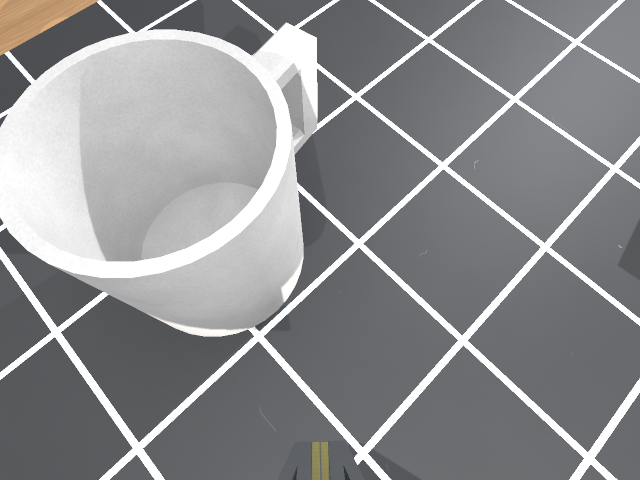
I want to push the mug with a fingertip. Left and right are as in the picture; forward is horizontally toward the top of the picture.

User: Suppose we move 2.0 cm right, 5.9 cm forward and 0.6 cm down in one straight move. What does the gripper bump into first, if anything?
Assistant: Nothing
